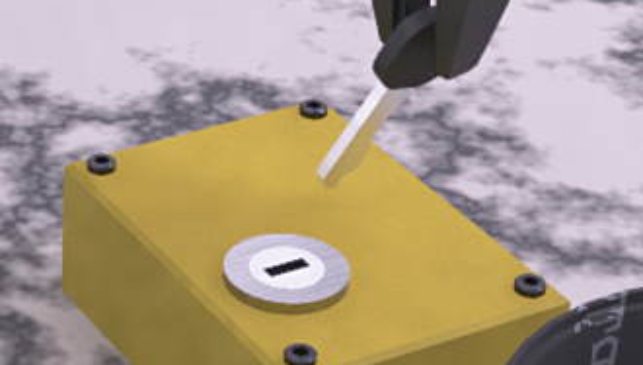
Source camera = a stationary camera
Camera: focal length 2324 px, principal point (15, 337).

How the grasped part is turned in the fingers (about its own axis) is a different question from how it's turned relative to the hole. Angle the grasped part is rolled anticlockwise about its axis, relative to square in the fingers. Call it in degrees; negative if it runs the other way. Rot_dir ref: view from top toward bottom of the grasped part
-2

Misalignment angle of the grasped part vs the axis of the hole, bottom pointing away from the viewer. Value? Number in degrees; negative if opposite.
8

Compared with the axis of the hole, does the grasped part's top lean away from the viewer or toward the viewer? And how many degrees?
toward, 8°

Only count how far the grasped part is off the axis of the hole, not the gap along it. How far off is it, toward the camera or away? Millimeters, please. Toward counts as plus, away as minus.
-29.8 mm
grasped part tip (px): (326, 183)
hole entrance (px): (286, 267)
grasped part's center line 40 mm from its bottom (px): (431, 36)
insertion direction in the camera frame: [-0.01, 0.82, 0.57]
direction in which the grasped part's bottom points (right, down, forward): [-0.39, 0.63, 0.67]
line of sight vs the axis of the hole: 57°
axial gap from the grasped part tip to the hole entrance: 0.9 mm
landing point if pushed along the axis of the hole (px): (326, 187)
